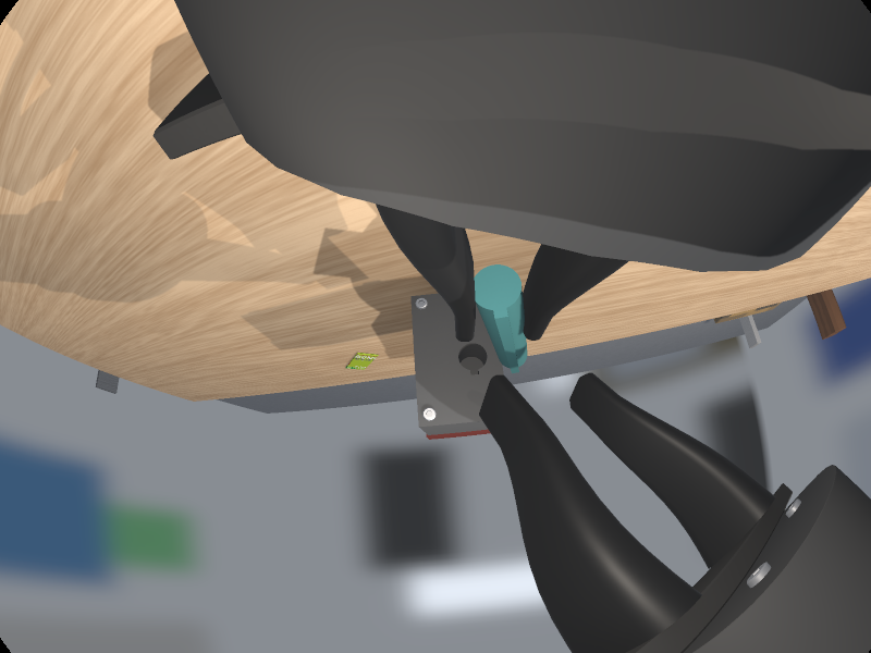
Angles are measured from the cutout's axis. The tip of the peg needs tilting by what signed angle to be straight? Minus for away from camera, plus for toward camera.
+7°
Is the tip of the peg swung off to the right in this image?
Yes.
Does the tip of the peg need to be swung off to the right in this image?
No.
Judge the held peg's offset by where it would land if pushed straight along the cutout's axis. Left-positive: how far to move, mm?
18.0 mm
